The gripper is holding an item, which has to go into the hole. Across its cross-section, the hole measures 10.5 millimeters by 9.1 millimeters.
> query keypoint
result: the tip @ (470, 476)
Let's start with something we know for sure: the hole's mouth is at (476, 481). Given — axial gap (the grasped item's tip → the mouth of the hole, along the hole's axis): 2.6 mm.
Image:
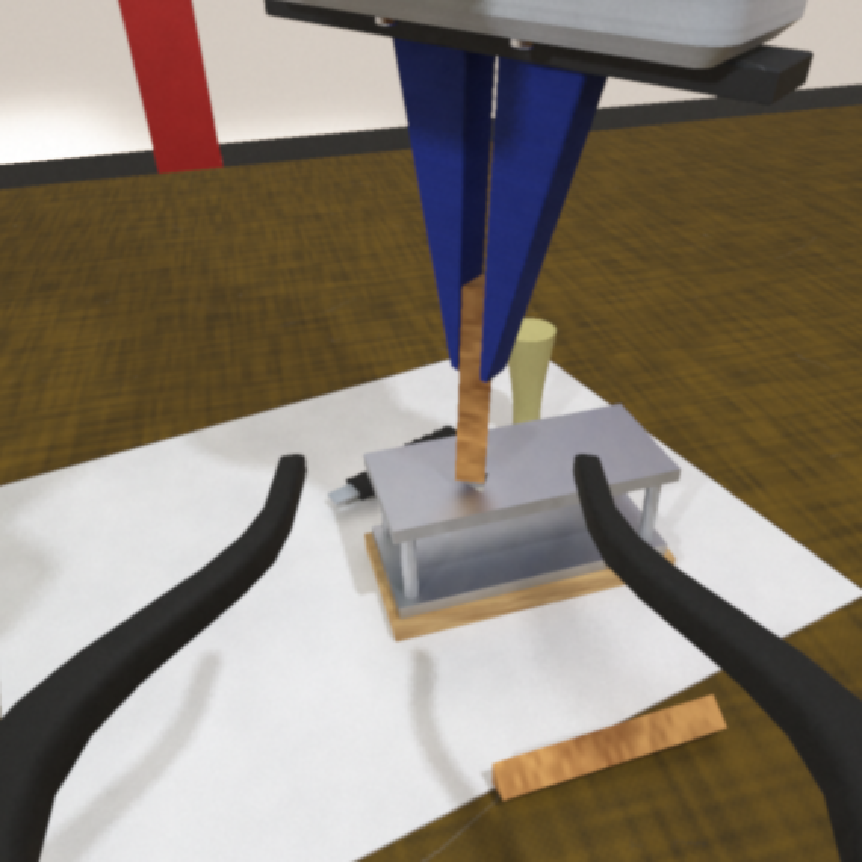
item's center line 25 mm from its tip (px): (474, 412)
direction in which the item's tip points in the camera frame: [-0.02, 0.79, 0.61]
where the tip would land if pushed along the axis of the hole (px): (470, 482)

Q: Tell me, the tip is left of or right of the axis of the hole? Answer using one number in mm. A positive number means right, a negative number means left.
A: -1.9

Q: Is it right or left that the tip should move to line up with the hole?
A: right

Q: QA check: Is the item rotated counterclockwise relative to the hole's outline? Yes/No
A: Yes

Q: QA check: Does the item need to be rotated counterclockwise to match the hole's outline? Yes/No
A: No

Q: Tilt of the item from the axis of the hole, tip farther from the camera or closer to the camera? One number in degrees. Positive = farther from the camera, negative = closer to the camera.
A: 3

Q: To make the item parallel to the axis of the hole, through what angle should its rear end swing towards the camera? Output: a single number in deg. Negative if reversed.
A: -3

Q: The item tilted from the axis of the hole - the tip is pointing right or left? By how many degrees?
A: 3° left

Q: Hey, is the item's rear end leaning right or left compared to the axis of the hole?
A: right
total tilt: 4°
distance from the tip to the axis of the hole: 2.0 mm
